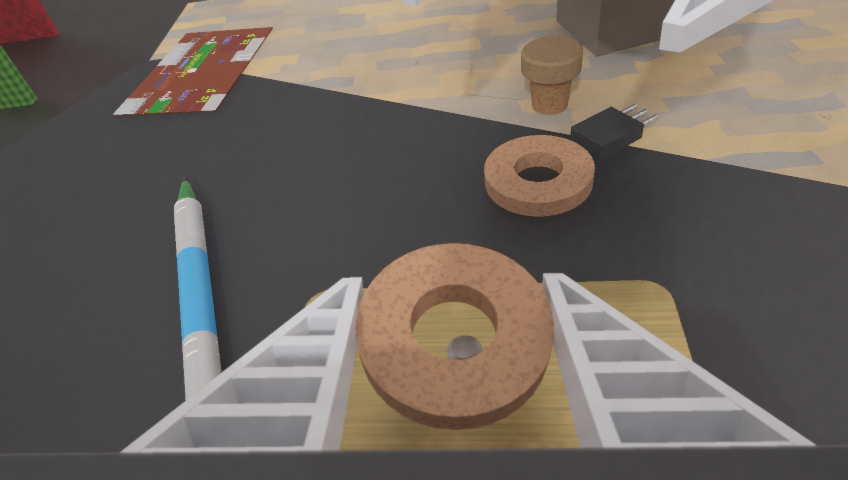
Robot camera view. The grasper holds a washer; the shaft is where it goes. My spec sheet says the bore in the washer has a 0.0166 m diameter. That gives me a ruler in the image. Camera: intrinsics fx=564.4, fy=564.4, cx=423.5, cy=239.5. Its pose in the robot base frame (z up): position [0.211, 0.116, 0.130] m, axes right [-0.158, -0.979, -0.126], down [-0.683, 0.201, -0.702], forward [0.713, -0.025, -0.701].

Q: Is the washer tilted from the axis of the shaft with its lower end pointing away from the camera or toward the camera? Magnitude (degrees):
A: Away, 6 deg
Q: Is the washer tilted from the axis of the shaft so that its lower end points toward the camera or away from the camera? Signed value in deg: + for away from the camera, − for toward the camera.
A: 6
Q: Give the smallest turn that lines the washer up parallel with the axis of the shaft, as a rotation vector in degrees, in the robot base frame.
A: [-4, 7, 0]
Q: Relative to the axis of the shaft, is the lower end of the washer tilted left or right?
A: Left
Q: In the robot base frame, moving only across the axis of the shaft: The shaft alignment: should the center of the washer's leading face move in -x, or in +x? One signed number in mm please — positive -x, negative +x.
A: -1
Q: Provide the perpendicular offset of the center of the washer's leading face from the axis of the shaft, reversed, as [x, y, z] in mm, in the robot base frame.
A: [1.0, -1.8, 0.0]
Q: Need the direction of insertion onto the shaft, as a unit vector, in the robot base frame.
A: [0.00, 0.00, -1.00]
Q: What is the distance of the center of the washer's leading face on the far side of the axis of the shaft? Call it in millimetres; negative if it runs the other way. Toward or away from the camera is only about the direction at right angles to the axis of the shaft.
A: -1
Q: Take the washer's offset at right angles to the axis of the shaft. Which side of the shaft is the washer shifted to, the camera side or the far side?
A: The camera side, 1 mm.
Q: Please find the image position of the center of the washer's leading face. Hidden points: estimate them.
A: (453, 337)
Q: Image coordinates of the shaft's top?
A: (464, 347)
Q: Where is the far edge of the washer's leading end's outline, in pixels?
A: (444, 262)
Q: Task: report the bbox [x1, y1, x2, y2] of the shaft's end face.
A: [451, 336, 476, 357]
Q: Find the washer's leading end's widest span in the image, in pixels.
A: 190 px
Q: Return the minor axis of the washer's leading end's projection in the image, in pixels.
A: 168 px
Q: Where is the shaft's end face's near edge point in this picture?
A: (465, 357)
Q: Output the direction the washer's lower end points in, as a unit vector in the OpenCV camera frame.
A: [0.04, 0.63, 0.78]
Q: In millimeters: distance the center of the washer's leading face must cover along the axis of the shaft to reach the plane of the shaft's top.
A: 5 mm
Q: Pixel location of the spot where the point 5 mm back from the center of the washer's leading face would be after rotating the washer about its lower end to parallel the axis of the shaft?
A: (451, 322)
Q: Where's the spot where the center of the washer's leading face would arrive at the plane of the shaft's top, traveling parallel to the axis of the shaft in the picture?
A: (456, 352)
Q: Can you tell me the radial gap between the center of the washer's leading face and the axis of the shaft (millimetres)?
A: 2 mm
